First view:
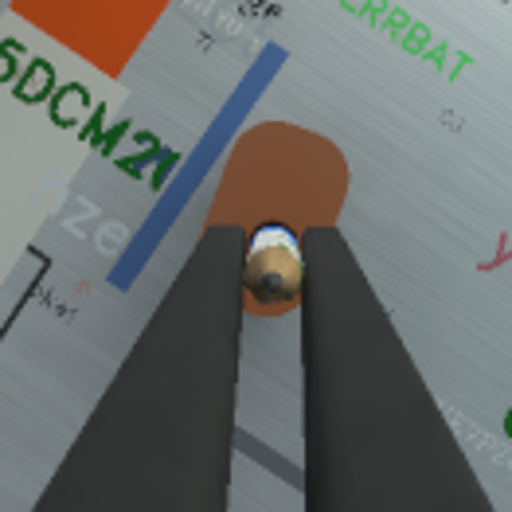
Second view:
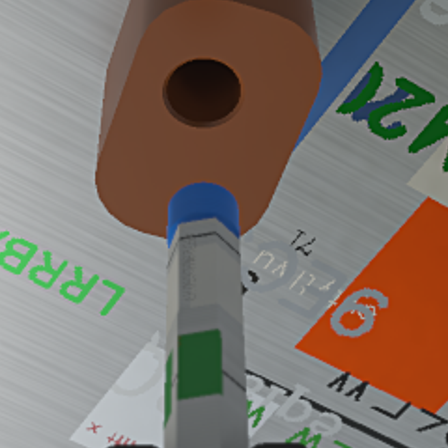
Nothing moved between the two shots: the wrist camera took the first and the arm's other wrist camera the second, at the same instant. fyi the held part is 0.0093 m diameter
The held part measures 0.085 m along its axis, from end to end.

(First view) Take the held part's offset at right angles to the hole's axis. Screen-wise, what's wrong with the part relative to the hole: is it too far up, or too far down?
It's too far up on the screen.
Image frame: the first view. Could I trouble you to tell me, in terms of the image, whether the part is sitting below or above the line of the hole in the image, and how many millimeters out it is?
Above, 0.7 mm
